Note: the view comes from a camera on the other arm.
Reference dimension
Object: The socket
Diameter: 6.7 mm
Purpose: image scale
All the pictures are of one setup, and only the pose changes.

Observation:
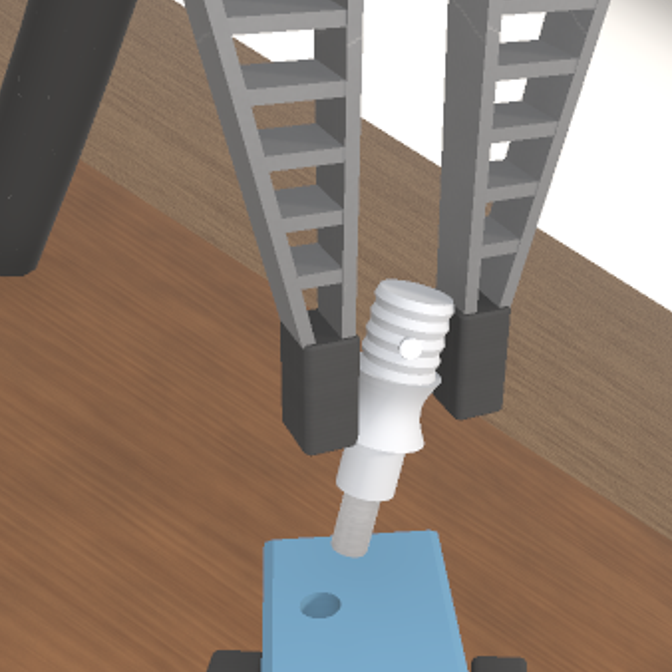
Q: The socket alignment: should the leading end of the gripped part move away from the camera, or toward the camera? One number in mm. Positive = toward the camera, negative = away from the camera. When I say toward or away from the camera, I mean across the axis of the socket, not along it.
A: 8

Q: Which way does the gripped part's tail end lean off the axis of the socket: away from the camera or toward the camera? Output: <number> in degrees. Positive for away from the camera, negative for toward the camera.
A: 7

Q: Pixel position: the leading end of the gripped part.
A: (348, 548)

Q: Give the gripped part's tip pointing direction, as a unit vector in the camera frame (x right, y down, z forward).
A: [-0.25, 0.93, 0.27]

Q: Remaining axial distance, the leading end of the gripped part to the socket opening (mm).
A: 6 mm

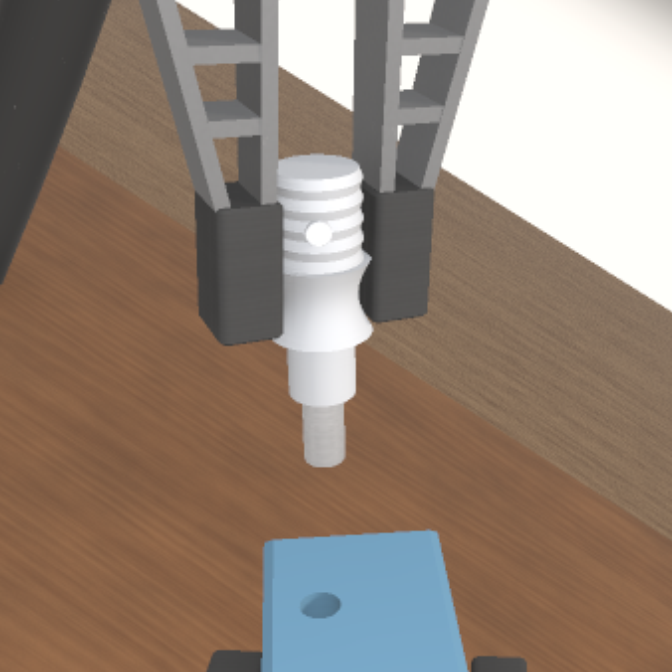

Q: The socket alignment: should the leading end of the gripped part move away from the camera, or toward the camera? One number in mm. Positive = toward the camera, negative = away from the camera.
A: -1

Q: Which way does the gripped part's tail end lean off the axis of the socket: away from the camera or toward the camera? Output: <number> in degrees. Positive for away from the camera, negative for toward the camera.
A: 0

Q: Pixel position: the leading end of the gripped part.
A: (324, 457)

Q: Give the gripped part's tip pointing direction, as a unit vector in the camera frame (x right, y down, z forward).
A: [-0.01, 0.91, 0.42]

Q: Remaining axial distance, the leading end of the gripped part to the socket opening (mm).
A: 29 mm
